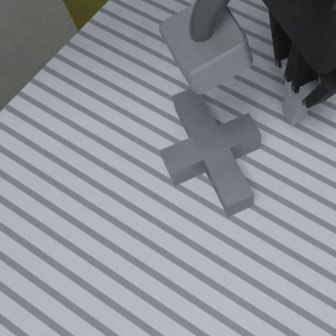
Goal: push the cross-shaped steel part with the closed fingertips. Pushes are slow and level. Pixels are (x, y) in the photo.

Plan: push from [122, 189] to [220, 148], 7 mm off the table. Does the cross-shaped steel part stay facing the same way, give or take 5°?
Yes.
